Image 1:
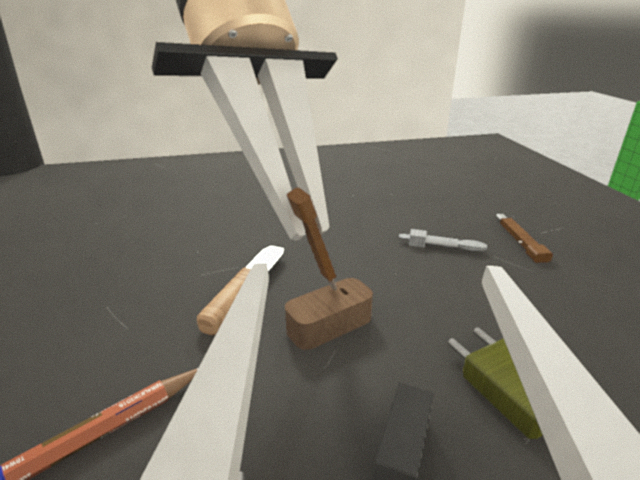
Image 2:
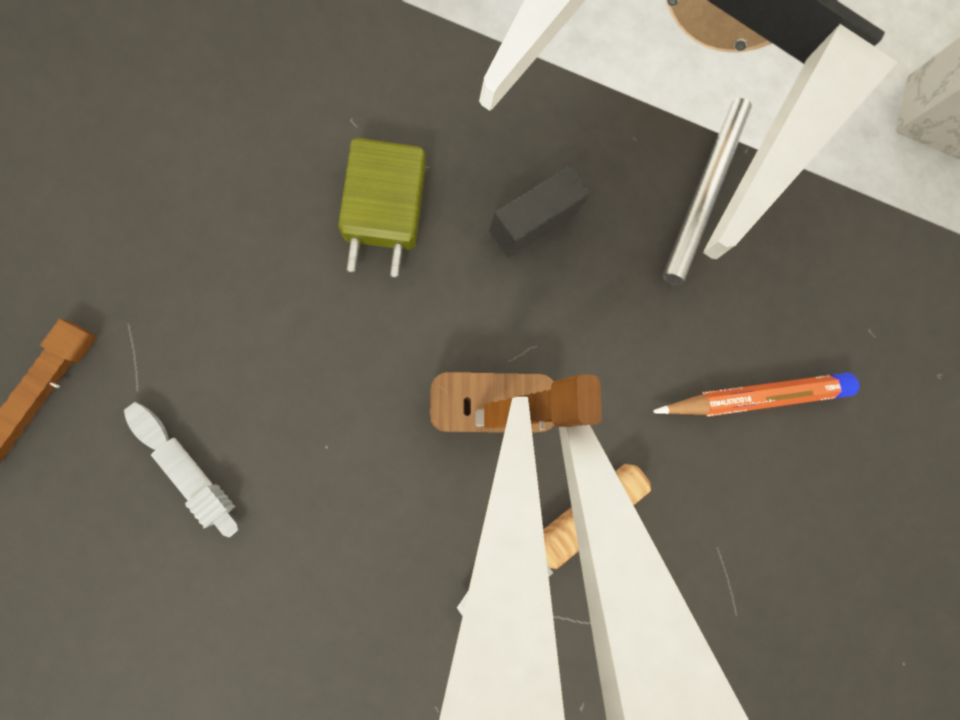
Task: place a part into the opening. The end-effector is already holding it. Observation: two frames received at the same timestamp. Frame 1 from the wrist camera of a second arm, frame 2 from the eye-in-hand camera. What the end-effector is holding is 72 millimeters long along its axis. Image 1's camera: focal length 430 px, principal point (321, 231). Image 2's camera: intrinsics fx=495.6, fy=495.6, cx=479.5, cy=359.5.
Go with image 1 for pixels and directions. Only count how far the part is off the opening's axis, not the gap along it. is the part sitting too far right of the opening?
no
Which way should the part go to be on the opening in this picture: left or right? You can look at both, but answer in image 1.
right
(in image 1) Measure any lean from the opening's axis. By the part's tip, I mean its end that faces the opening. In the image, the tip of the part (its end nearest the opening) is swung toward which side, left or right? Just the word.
right
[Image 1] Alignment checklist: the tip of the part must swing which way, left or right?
left
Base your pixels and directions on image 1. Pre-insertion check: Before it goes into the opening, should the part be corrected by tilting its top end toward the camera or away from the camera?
Its top end should be tilted 14° away from the camera.
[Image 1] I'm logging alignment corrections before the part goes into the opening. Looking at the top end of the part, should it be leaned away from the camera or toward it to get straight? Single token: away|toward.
away
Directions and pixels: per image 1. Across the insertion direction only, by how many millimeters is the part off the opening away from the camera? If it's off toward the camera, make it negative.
+1.5 mm
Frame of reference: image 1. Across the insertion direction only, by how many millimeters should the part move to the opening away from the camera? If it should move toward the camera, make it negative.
-1.5 mm
